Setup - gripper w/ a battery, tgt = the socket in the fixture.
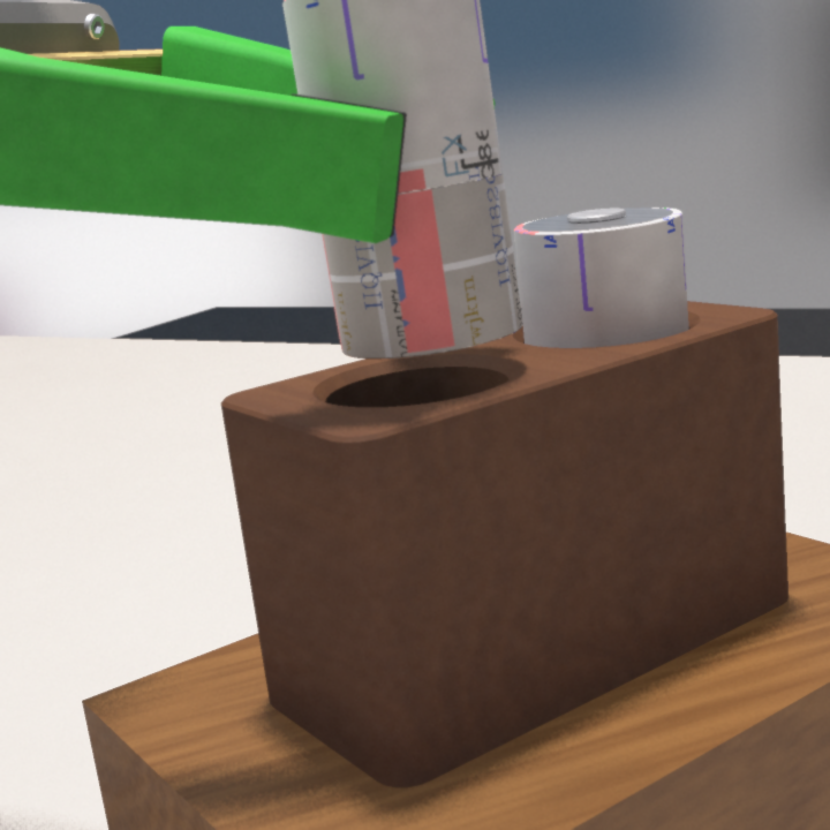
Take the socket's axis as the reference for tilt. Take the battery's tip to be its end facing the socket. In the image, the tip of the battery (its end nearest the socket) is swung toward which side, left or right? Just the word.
right
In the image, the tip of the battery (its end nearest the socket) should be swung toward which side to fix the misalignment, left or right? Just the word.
left
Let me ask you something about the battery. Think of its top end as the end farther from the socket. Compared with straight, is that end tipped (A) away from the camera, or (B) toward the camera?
A
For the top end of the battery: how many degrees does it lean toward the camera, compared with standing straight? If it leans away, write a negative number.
-2°
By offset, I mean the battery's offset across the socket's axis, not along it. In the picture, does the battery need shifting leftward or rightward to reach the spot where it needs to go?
It needs shifting leftward.
